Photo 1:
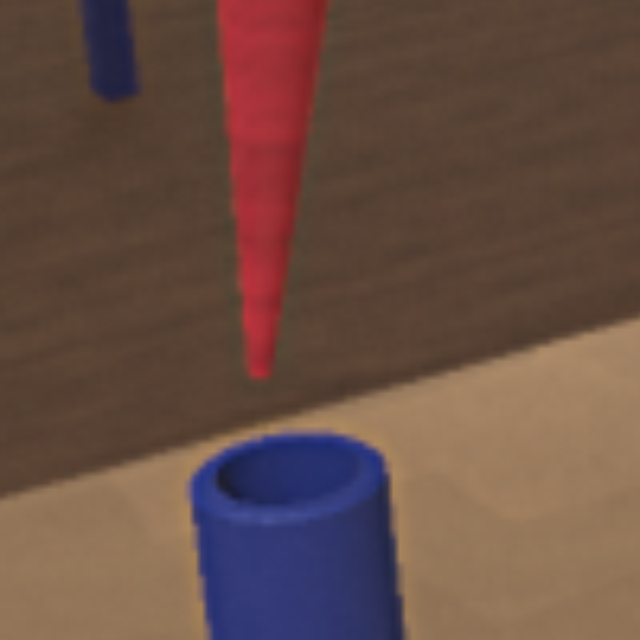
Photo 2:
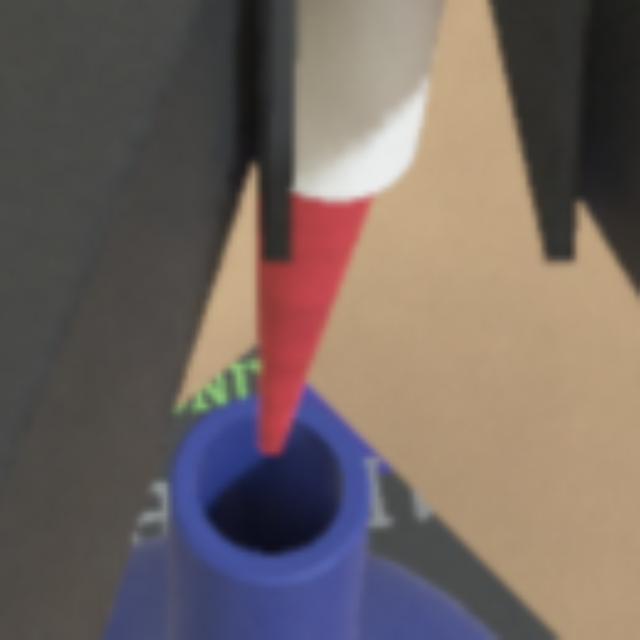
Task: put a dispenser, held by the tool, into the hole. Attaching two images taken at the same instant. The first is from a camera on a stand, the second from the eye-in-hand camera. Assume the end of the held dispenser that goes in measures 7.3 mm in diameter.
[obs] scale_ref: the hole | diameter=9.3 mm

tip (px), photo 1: (260, 372)
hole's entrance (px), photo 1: (287, 471)
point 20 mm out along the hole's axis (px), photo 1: (253, 175)
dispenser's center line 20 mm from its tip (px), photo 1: (270, 71)
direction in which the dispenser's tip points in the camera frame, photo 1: [-0.05, 0.92, 0.39]
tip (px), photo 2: (269, 442)
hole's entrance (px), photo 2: (269, 483)
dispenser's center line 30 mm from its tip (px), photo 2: (328, 111)
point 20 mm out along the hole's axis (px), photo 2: (280, 316)
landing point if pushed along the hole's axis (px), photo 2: (266, 498)
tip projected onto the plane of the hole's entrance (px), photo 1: (272, 473)
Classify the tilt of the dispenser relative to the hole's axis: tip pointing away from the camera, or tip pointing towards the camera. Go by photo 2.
towards
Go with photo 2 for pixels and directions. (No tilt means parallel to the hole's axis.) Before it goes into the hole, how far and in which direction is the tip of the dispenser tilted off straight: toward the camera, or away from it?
7° toward the camera
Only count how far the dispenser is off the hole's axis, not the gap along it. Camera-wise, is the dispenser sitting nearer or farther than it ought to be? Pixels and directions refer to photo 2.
nearer
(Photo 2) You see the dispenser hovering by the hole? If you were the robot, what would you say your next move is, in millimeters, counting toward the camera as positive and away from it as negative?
-1.0 mm
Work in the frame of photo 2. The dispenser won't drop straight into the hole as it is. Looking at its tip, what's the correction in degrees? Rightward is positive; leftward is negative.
+4°
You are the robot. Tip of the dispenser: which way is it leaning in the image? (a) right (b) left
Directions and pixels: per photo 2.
b
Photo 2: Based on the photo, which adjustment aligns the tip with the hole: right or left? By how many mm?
right, 0.2 mm
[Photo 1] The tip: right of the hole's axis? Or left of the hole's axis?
left
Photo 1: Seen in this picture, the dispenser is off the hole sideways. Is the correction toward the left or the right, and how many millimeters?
Toward the right, 1.0 mm
